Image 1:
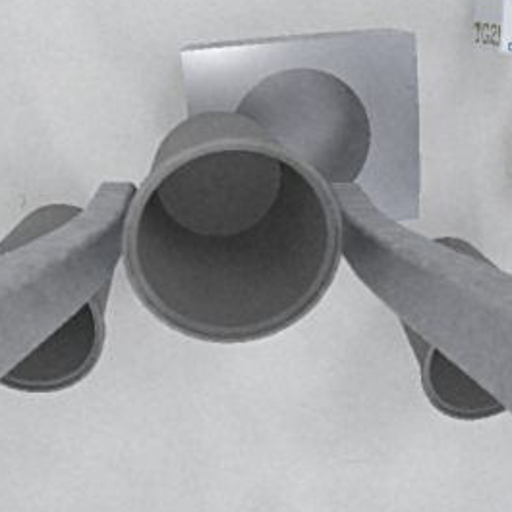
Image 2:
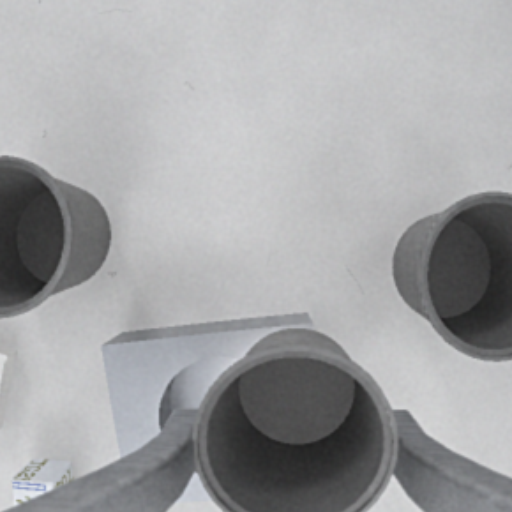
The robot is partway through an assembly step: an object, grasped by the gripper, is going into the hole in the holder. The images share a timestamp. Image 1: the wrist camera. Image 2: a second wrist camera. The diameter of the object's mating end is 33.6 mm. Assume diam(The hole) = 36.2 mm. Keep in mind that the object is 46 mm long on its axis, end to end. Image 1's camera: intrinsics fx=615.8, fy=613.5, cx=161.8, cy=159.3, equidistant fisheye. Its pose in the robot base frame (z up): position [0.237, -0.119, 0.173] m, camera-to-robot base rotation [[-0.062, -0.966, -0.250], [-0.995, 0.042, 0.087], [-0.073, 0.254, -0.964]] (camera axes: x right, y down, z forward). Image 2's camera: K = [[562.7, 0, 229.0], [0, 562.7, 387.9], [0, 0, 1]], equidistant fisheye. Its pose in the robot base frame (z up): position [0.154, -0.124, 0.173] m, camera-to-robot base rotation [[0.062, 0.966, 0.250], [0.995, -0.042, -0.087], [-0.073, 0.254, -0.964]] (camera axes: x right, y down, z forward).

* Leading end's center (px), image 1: x=218, y=176
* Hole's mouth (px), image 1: x=301, y=139
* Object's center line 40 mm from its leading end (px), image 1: x=231, y=235
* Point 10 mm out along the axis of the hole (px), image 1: x=307, y=149
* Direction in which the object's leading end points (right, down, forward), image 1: [0.02, -0.25, 0.97]
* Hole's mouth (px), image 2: x=221, y=419
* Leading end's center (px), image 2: x=296, y=388
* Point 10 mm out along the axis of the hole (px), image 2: x=218, y=431
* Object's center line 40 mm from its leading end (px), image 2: x=295, y=438
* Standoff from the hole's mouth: 1.0 mm
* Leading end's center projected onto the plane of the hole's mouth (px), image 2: x=296, y=387
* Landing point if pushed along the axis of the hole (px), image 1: x=218, y=175

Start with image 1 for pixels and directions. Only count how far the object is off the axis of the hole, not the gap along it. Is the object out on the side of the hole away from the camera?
Yes

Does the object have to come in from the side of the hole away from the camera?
Yes

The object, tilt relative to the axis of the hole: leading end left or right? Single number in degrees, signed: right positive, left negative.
-3
